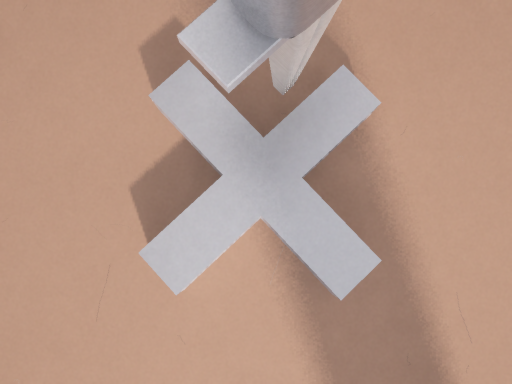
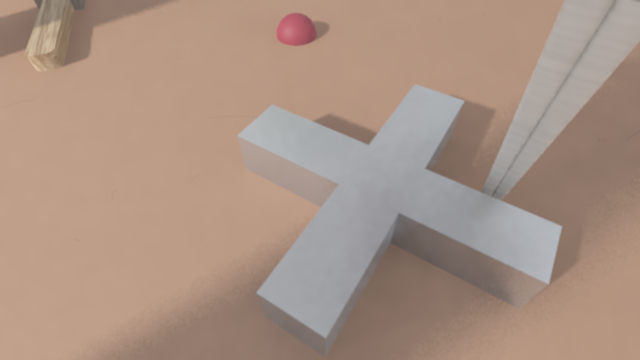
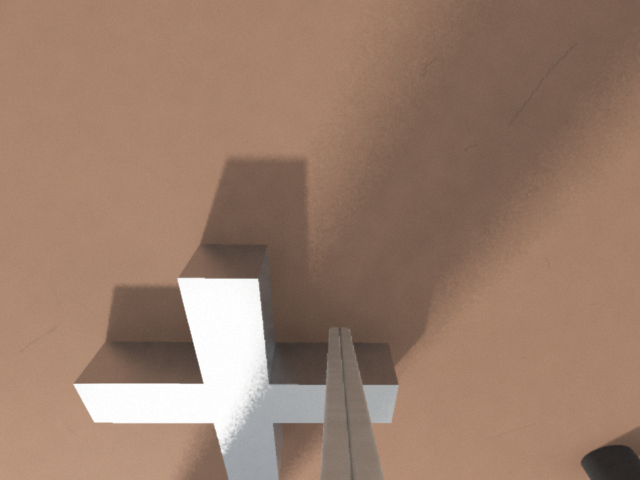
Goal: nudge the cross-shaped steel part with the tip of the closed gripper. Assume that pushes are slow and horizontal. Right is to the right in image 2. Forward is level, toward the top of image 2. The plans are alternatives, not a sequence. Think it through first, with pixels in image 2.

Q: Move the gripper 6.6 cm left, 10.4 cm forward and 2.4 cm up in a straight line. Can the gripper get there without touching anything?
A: Path of the gripper's tip: (492, 193) to (345, 33)
Height above the table: 0.9 cm to 3.3 cm
After 3.0 cm, a finger hits the cross-shaped steel part at (453, 105).
Answer: No.

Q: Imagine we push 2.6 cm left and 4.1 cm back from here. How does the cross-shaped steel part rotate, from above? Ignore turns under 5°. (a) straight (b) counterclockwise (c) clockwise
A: Center of mass: (379, 193)
Path: (492, 193) to (459, 276)
Looking along the push, its line passes 4.5 cm left of the center of mass.
Pushing on the left turns it clockwise.
Answer: c

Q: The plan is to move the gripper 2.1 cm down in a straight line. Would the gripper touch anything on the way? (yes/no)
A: Path of the gripper's tip: (492, 193) to (477, 218)
Height above the table: 0.9 cm to -1.2 cm
After 1.0 cm, a finger hits the table at (486, 201).
Answer: yes
